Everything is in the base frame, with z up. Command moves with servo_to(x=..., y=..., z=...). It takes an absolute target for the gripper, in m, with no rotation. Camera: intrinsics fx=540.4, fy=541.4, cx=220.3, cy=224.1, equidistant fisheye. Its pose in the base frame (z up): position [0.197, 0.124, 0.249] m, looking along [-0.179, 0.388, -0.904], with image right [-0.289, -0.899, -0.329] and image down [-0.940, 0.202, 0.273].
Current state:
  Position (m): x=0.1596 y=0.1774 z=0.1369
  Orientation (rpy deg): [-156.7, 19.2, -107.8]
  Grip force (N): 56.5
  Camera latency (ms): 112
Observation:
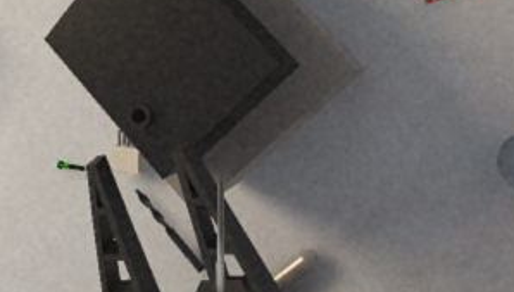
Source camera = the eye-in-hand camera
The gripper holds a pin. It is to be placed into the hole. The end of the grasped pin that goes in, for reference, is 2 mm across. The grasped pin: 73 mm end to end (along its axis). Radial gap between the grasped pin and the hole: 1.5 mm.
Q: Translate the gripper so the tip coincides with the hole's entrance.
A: servo_to(x=0.1864, y=0.2015, z=0.1303)
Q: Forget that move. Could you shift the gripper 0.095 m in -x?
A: servo_to(x=0.0646, y=0.1774, z=0.1369)
